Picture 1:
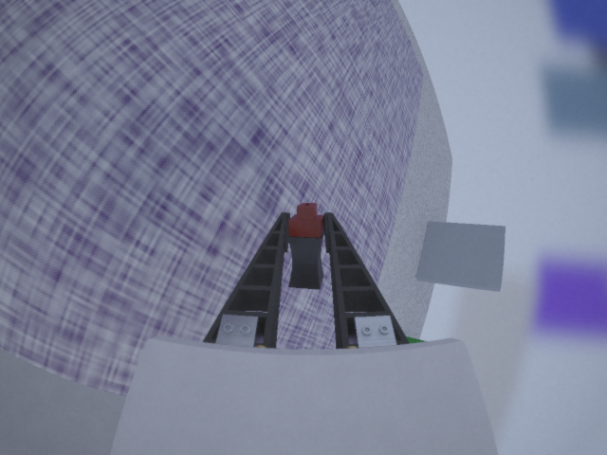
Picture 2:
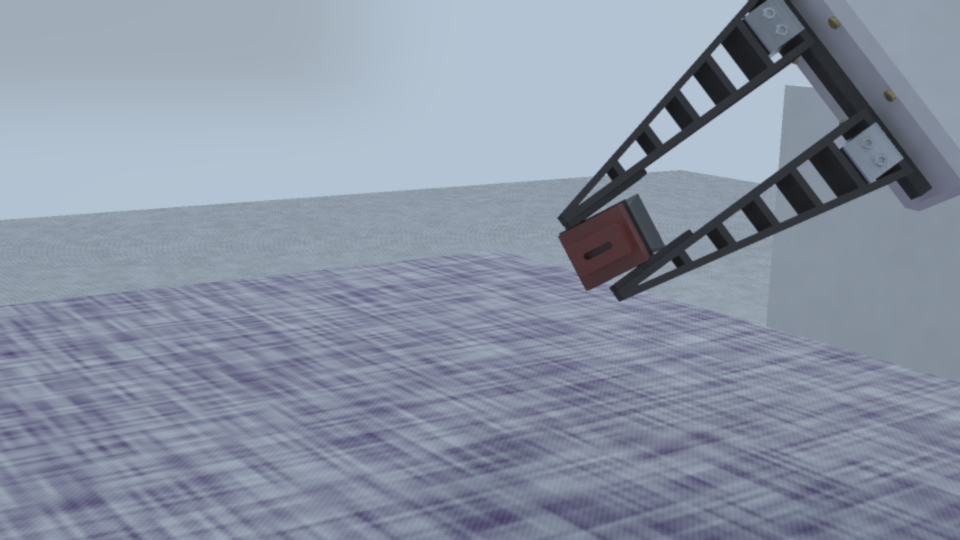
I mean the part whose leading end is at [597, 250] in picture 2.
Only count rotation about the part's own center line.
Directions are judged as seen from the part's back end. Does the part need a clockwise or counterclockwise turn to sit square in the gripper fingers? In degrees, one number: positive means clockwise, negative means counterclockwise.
9
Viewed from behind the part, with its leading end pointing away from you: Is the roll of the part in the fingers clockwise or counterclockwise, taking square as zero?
counterclockwise
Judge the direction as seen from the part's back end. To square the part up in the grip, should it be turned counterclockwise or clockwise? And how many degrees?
clockwise, 9°
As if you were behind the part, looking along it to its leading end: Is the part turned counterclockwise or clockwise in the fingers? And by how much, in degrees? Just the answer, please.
counterclockwise, 9°
